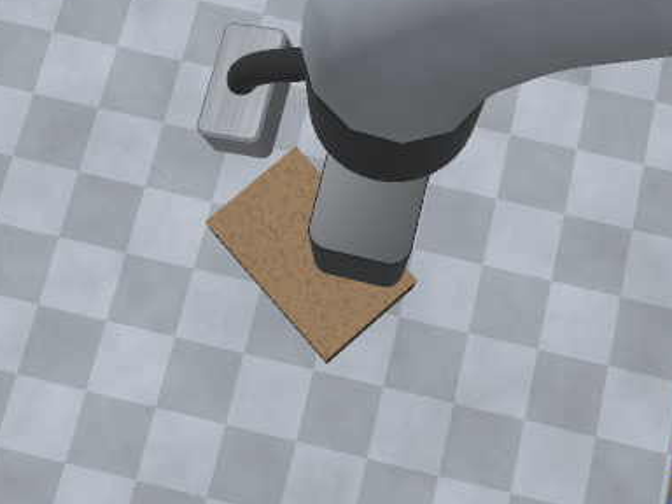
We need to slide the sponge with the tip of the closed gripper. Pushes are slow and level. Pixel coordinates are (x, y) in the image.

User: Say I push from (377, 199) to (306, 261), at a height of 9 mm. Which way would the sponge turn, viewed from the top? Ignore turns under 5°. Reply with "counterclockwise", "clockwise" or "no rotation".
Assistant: no rotation
